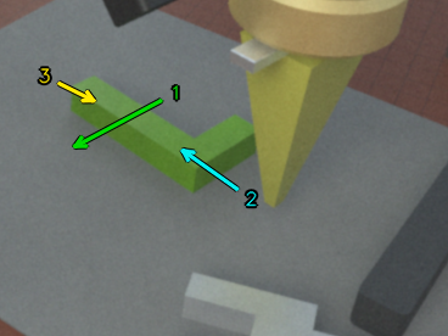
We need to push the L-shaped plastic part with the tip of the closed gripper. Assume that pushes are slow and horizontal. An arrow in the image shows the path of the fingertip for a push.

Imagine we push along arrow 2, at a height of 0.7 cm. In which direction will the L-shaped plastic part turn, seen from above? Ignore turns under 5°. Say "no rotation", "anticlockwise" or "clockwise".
no rotation
